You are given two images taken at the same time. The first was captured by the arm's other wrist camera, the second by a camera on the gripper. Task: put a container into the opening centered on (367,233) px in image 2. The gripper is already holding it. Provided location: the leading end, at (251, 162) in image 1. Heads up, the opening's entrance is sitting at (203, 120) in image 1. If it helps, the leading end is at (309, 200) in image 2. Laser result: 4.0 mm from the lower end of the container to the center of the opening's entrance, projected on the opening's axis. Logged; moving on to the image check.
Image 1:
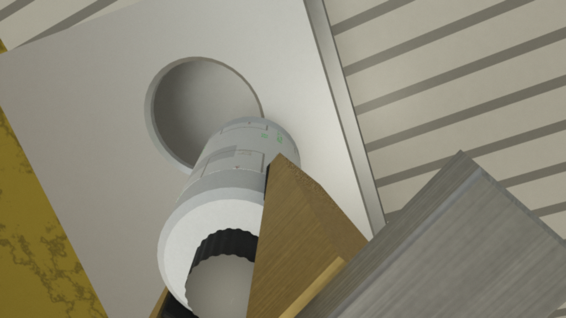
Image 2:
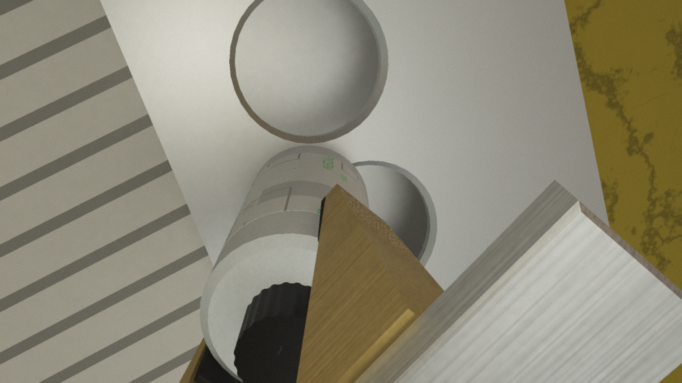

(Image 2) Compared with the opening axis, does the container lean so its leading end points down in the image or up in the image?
up
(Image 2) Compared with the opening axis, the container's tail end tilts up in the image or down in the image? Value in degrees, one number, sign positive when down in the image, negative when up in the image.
+5
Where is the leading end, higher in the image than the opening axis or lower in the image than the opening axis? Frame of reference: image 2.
higher
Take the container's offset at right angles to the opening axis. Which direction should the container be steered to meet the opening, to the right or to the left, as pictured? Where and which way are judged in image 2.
It should be steered to the right.
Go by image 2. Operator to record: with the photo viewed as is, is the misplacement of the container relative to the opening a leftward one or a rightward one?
Leftward
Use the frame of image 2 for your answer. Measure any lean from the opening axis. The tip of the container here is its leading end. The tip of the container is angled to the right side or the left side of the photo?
It is angled to the right side.
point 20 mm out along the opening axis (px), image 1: (181, 138)
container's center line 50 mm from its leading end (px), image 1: (241, 219)
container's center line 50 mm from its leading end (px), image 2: (298, 270)
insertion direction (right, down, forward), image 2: [-0.23, -0.23, 0.95]
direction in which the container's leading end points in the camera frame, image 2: [0.00, -0.31, 0.95]
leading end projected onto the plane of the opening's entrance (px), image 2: (307, 197)
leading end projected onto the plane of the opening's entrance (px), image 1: (254, 158)
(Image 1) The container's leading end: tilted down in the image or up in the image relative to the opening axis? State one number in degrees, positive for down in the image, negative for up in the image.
+5
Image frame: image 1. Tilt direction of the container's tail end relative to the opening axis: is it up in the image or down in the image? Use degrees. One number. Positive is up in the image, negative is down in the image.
+5
